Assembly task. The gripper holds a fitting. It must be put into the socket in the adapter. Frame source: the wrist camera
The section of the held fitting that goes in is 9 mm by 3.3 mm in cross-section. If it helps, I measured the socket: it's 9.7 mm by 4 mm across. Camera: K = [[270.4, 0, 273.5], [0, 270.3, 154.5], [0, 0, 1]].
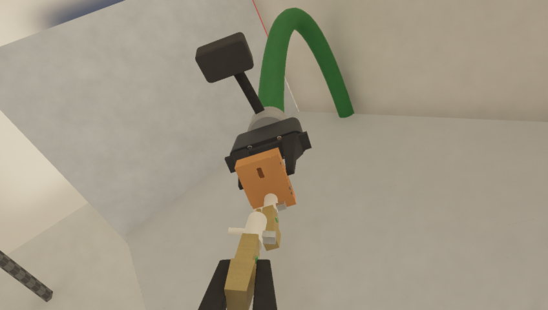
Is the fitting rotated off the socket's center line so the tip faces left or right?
right
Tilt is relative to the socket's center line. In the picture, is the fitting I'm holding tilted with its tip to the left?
No
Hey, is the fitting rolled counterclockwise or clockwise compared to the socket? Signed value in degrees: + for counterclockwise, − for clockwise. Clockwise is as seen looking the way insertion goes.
-18
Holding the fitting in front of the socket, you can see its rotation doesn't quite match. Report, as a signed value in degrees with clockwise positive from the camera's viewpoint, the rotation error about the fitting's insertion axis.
+18 degrees
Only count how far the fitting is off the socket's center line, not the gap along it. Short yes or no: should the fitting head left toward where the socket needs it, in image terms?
Yes
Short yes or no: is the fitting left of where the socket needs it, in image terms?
No
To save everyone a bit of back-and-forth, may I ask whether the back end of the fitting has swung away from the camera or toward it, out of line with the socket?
Away
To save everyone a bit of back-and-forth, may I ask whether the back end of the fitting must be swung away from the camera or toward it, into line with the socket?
Toward
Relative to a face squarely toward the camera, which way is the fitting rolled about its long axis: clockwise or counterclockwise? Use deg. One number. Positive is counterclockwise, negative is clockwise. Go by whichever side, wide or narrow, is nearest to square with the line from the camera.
14
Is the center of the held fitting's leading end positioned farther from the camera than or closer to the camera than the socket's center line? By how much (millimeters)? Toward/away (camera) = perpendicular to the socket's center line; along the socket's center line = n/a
closer, 1 mm
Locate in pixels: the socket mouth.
(260, 173)
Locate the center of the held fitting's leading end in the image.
(259, 214)
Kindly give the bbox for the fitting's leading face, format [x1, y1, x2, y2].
[256, 208, 261, 220]
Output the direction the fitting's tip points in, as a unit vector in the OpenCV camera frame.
[0.11, -0.41, 0.91]
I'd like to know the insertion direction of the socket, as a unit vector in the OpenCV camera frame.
[0.00, -0.38, 0.93]
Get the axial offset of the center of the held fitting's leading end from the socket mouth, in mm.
59 mm
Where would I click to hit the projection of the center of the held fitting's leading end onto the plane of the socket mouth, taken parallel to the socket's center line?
(262, 172)
